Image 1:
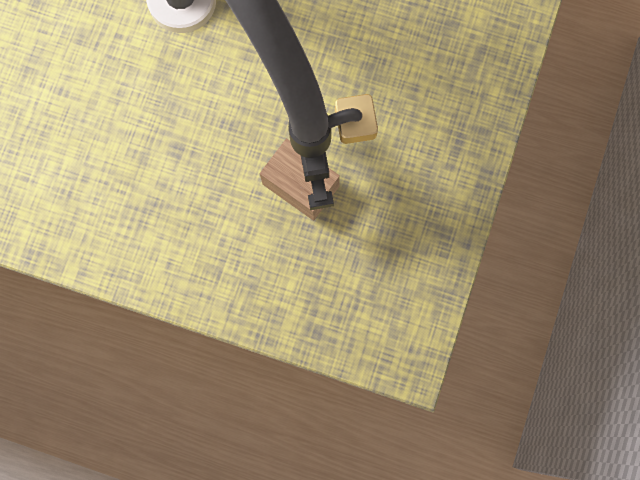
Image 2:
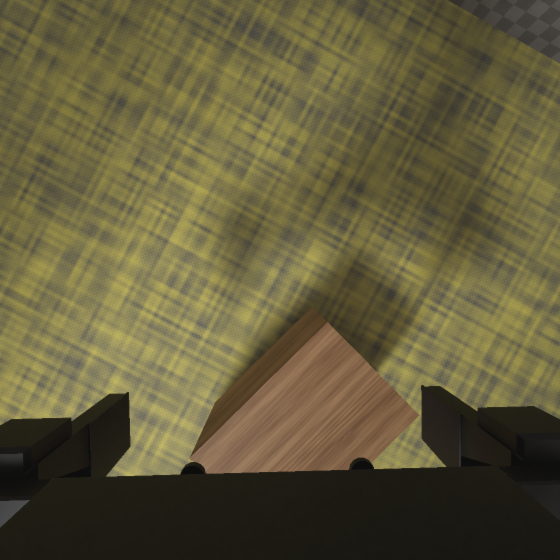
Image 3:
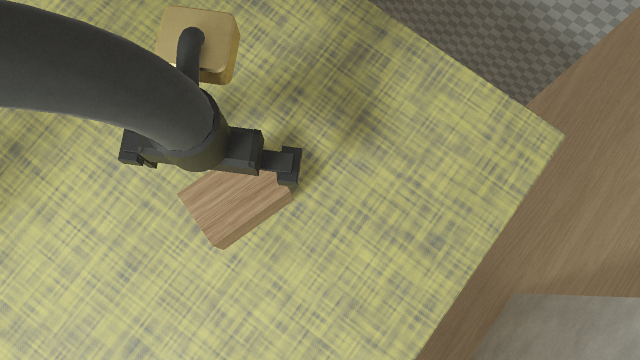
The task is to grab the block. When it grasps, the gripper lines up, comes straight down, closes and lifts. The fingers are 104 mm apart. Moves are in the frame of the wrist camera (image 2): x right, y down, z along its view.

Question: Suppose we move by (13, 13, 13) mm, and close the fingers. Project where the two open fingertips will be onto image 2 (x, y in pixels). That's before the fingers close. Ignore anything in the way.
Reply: (179, 437) and (439, 431)

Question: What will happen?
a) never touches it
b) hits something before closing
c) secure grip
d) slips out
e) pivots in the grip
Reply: a
